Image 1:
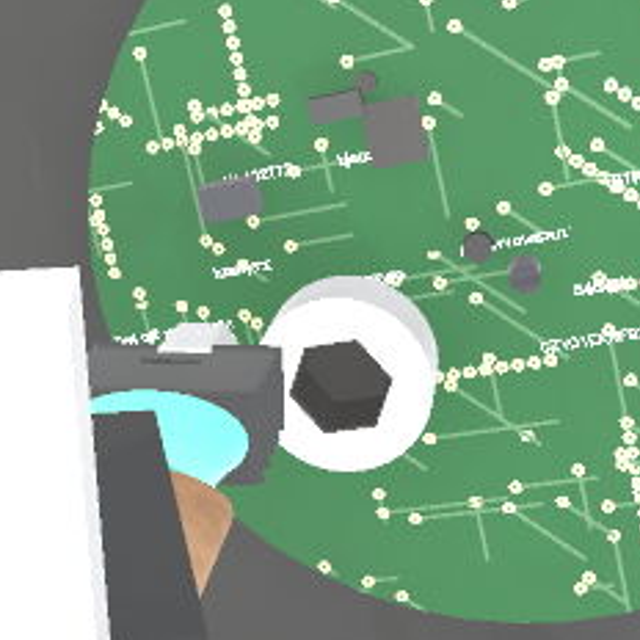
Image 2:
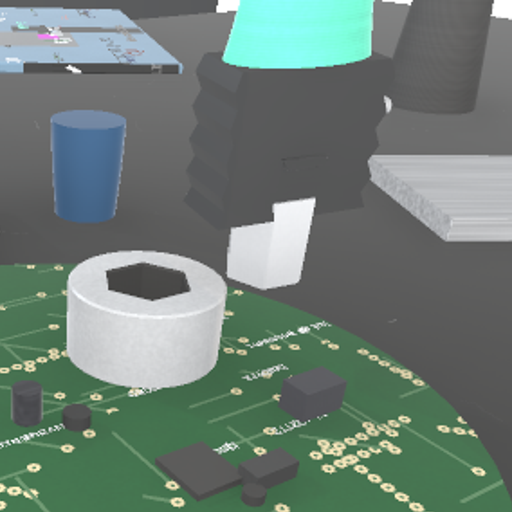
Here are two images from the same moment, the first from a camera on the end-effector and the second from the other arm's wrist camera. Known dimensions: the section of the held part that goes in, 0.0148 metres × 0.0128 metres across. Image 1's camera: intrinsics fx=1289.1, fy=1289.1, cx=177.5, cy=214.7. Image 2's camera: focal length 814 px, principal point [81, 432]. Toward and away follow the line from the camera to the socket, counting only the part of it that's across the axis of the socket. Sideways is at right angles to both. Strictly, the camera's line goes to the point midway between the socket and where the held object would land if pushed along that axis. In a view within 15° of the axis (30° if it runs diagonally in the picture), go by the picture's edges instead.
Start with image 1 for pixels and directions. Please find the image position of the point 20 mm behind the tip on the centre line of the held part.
[178, 400]
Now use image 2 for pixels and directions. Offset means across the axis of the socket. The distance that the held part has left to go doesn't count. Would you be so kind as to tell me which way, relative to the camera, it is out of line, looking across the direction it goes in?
Away from the camera
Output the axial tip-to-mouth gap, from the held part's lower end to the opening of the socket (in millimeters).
0.6
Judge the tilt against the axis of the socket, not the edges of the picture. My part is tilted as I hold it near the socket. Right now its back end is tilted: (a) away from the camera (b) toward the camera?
b
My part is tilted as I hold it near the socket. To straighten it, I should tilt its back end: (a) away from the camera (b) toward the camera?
a
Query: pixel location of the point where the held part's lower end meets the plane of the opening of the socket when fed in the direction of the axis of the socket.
[261, 274]
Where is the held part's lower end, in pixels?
[261, 271]
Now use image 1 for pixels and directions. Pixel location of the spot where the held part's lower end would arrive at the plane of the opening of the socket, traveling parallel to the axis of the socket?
[205, 360]
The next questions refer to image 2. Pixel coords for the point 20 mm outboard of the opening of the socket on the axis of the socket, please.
[157, 167]
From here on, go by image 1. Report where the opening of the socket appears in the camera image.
[340, 387]
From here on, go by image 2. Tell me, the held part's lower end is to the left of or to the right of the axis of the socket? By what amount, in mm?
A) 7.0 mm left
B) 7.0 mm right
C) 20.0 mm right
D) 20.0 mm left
C
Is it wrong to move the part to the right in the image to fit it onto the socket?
Yes
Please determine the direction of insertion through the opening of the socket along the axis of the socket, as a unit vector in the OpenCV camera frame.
[-0.03, 0.82, 0.57]
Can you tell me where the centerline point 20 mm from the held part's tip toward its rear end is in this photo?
[280, 162]
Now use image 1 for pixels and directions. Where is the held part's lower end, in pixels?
[204, 361]
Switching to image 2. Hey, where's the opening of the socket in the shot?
[147, 280]
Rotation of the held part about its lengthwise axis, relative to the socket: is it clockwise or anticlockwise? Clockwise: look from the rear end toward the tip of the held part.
Clockwise
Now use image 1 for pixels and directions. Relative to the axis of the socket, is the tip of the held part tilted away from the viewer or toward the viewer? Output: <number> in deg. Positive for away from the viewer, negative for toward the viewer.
4
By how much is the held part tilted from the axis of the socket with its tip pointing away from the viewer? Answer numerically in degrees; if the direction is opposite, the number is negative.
4
